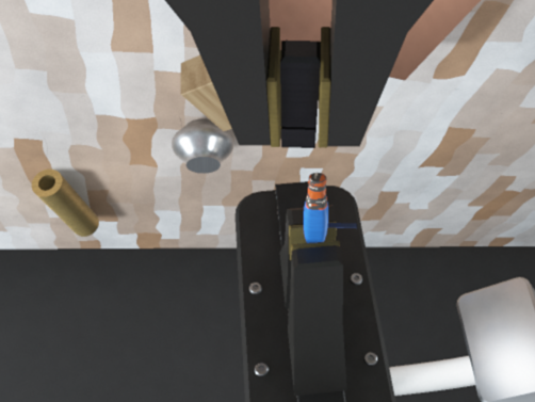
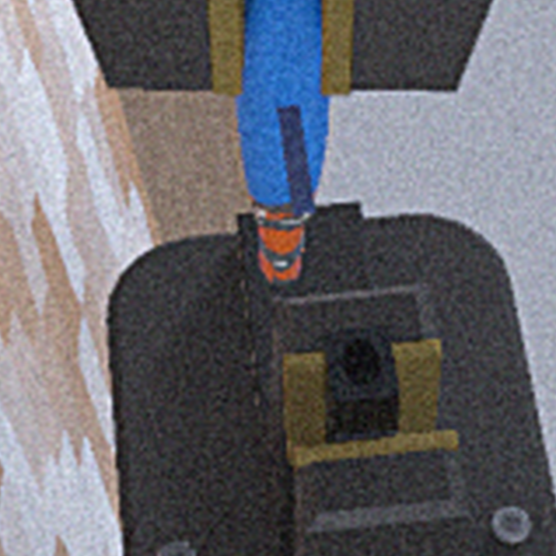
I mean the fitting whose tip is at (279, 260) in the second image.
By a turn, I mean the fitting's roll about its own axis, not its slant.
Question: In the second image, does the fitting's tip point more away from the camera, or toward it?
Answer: Away
